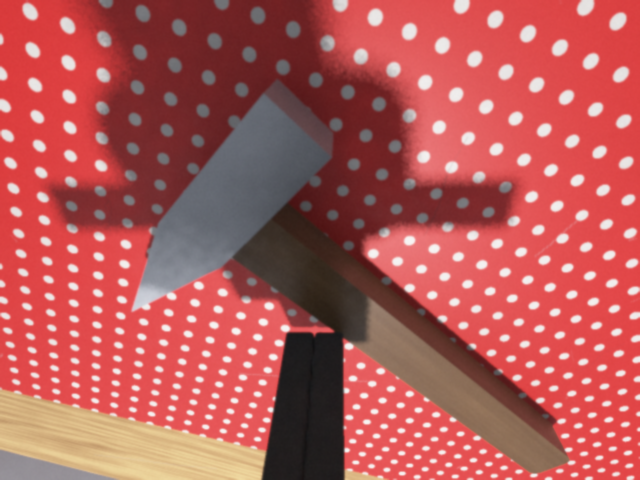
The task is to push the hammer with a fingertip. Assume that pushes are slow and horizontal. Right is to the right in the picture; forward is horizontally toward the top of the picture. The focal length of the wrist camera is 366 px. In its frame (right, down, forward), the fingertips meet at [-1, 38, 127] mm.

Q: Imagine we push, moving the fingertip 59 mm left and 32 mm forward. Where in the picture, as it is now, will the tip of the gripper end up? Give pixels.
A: [122, 271]

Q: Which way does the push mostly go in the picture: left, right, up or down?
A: left

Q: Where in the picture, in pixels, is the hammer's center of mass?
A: [259, 224]

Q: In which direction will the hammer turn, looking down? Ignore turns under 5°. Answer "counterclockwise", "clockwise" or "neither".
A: clockwise

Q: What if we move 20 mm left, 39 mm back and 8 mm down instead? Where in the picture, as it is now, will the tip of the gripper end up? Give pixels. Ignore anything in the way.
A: [269, 397]
